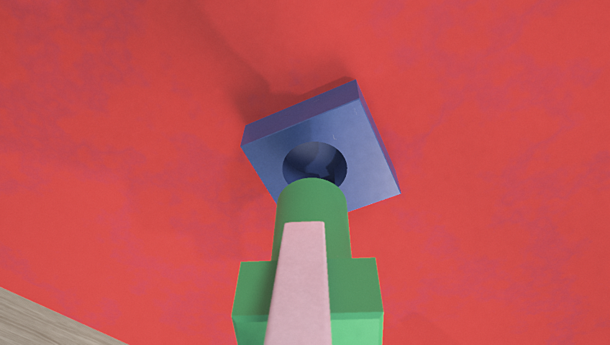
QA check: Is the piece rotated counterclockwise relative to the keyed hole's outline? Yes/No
No
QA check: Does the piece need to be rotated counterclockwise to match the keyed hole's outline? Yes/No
Yes
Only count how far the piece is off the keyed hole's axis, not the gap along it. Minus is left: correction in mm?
1 mm
